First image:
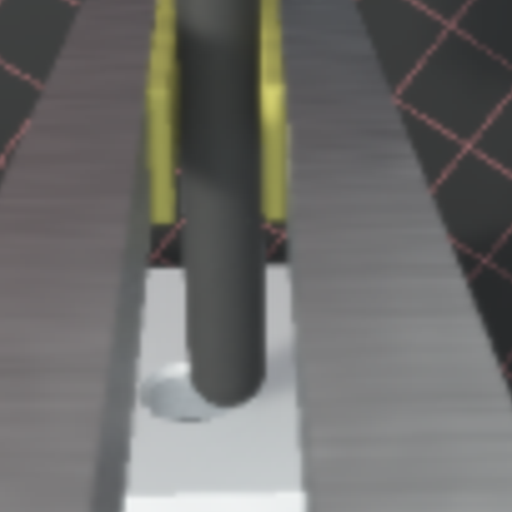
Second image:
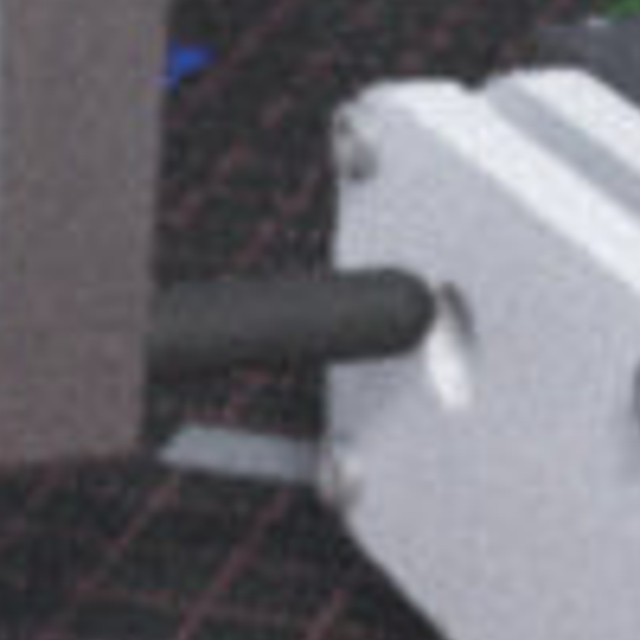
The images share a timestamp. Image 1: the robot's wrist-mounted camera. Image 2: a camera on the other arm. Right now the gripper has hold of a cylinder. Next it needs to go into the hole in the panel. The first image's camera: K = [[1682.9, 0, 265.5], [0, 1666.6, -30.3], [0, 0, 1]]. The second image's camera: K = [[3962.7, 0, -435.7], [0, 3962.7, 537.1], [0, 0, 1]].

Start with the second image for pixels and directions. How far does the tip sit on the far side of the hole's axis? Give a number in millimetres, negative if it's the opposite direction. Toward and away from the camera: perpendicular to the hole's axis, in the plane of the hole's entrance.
2.7
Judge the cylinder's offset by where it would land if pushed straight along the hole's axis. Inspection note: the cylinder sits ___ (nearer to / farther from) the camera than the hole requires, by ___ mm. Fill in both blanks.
Farther from, 2.7 mm
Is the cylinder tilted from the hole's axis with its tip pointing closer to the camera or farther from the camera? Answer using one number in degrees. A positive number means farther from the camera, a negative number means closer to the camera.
0
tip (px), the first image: (228, 400)
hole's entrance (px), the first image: (190, 391)
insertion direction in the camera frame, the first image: [0.02, 0.94, 0.33]
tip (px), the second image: (433, 307)
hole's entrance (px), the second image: (451, 345)
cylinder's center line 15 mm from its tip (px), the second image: (260, 325)
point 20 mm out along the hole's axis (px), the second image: (218, 370)
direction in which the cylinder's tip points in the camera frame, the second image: [0.98, -0.11, 0.16]
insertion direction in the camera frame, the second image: [0.98, -0.11, 0.16]
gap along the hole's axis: 0.1 mm
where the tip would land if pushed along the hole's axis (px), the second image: (435, 307)
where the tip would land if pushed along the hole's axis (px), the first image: (228, 401)
